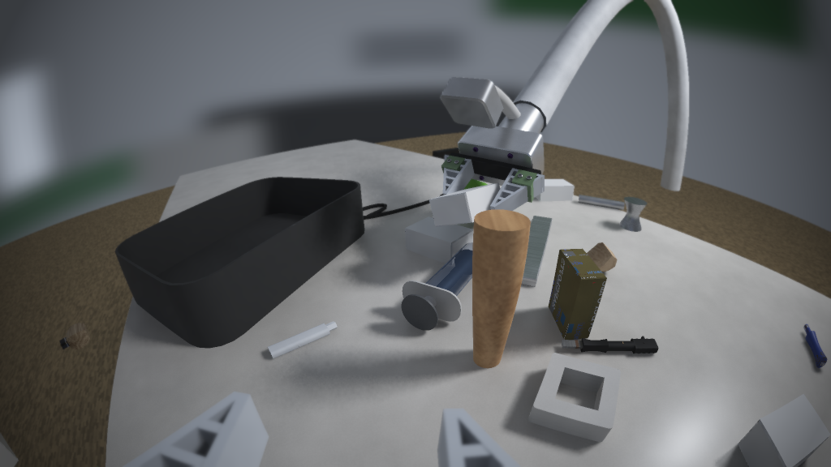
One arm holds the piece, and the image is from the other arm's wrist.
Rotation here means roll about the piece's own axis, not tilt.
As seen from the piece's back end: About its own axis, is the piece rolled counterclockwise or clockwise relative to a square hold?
clockwise

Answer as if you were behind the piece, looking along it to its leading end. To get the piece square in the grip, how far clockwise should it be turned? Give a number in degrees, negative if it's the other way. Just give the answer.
-22.5
